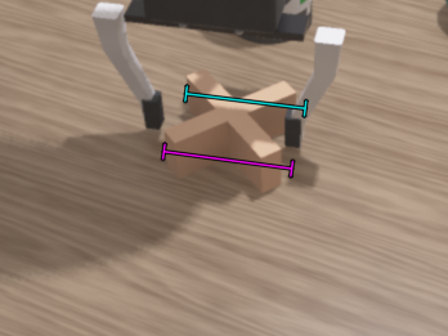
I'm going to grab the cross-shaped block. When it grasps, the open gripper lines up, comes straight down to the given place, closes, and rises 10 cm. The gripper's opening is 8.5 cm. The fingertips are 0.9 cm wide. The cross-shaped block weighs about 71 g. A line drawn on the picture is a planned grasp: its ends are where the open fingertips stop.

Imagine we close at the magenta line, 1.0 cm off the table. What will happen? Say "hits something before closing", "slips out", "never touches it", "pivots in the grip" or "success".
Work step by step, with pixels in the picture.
Open fingertips: [163, 151] and [291, 168]
Way in: clear.
The fingers overlap it by 2.1 cm from their tips.
Width at the pads: 7.5 cm
Once gripped, the pads press on it about 5° from head-on.
Weight: about 71 g
Center of mass: [232, 128], 2.4 cm horizontally from the middle of where it's gripped
The pads can hold that.
Answer: success
